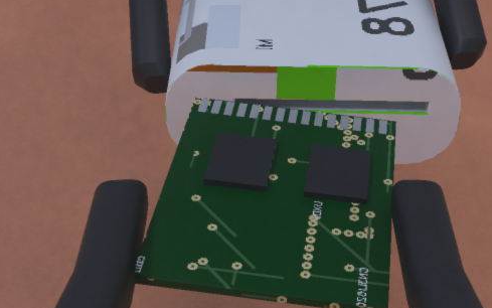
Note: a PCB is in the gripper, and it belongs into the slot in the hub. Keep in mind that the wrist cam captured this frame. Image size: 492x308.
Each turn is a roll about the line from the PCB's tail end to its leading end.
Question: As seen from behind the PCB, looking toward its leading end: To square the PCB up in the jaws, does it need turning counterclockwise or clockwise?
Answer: counterclockwise
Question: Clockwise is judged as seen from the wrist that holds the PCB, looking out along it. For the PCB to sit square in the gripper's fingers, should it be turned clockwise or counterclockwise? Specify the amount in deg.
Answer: counterclockwise, 2.9°
